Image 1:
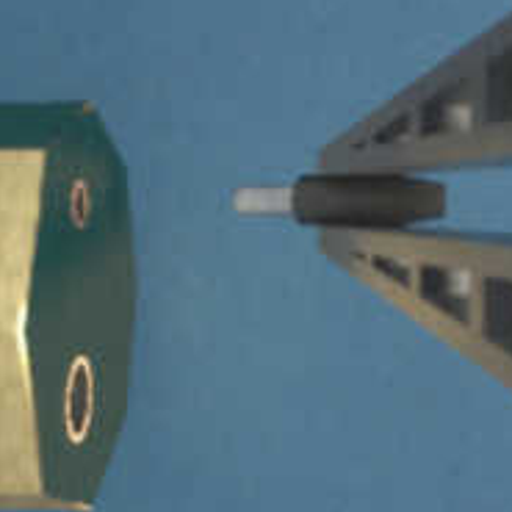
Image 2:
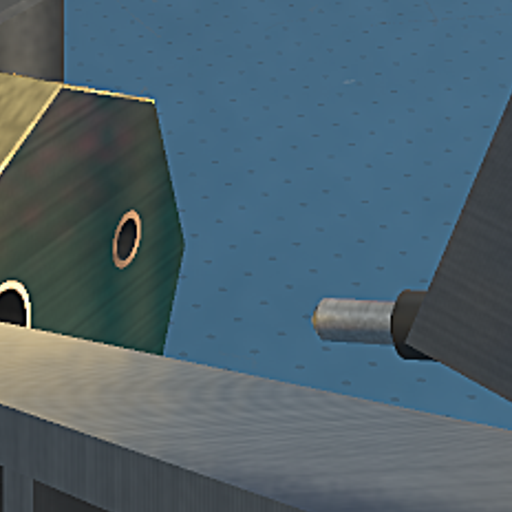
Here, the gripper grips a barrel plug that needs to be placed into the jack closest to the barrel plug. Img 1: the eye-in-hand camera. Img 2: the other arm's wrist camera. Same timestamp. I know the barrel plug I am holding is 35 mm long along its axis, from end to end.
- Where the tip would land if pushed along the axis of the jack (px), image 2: [128, 272]
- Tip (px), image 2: [319, 319]
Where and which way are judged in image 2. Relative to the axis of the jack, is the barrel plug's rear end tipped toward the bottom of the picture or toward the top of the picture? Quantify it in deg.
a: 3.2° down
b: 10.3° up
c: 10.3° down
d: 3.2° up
b
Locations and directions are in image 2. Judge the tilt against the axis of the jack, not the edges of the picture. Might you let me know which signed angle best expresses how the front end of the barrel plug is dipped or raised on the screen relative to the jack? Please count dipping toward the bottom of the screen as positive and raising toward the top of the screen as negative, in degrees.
+10.3°
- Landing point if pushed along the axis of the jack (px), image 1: [88, 200]
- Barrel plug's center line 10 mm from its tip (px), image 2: [397, 323]
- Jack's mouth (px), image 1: [80, 204]
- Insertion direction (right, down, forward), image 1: [-1.00, 0.00, 0.06]
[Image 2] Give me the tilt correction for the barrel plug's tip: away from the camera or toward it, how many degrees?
Toward the camera, 5.9°
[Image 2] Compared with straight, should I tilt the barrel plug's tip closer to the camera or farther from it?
Closer to the camera.
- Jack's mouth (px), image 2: [126, 239]
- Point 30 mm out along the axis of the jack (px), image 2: [347, 291]
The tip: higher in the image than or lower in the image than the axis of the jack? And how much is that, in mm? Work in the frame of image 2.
Lower, 4 mm
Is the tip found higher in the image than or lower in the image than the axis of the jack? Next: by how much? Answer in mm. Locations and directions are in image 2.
Lower, 4 mm
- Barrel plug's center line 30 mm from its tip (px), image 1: [412, 200]
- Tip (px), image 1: [238, 200]
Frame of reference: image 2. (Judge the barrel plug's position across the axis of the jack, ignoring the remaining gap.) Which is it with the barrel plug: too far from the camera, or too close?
Too far from the camera, 3 mm.
